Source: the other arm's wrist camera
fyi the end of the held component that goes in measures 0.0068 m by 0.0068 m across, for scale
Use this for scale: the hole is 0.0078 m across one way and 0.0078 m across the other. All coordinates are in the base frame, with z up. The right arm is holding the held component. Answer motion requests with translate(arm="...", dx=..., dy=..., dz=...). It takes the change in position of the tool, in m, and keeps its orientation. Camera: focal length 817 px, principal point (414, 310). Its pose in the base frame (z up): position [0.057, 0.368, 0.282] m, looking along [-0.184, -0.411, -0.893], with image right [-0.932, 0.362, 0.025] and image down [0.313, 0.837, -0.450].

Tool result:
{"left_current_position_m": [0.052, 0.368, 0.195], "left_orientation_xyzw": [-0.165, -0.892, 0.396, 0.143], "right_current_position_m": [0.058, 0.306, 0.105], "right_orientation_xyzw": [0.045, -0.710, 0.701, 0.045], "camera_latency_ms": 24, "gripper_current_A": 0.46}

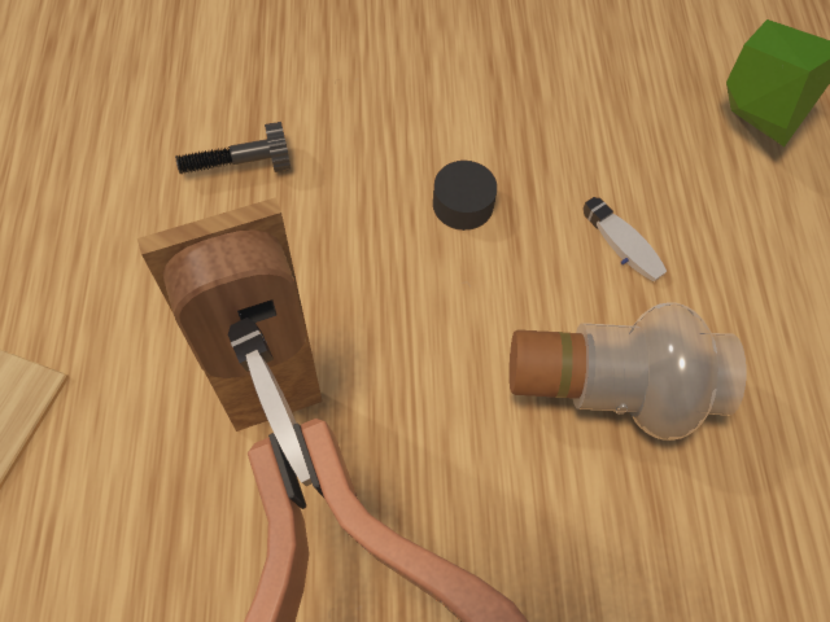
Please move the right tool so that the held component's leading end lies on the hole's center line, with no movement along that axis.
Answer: translate(arm="right", dx=-0.004, dy=0.000, dz=0.002)
